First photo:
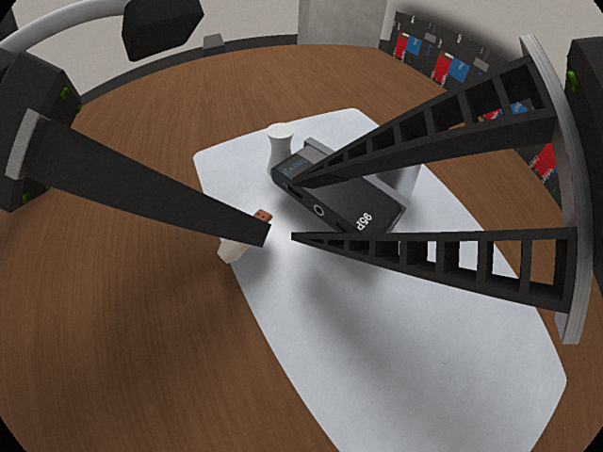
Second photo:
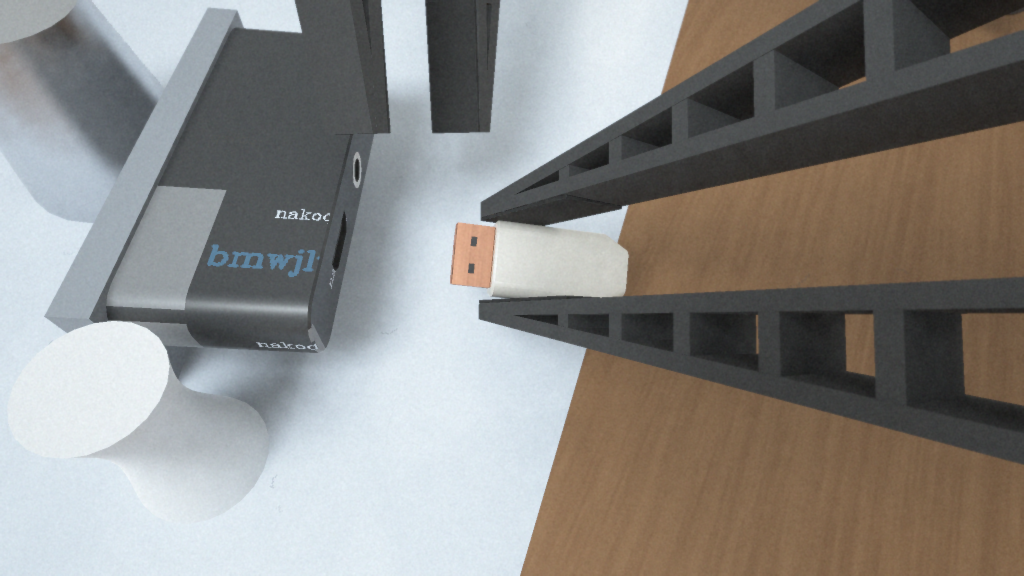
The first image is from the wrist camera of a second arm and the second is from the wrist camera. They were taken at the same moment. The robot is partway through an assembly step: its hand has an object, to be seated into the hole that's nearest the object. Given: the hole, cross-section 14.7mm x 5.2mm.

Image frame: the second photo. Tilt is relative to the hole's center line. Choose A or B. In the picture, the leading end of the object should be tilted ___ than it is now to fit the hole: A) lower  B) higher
A
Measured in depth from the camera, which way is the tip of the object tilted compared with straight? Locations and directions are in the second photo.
Toward the camera
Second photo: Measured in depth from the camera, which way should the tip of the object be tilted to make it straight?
Away from the camera
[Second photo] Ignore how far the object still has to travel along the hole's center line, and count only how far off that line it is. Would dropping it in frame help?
No
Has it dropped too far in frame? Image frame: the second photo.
Yes
